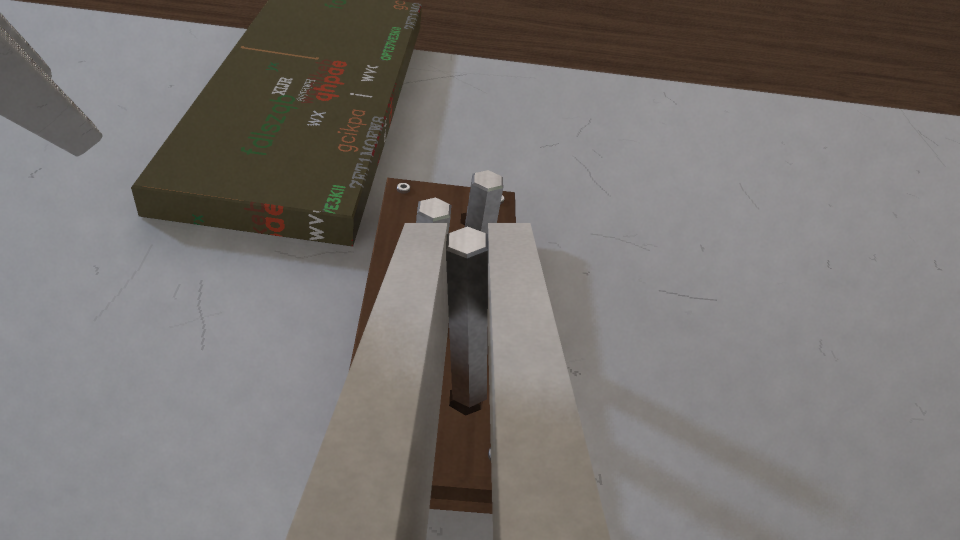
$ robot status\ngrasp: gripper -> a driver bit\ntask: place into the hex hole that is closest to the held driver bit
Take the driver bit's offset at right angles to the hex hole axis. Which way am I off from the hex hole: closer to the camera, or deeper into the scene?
Closer to the camera.
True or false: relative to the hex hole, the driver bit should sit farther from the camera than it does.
True
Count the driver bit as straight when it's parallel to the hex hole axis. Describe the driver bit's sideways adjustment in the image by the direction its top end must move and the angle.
Right, 7°
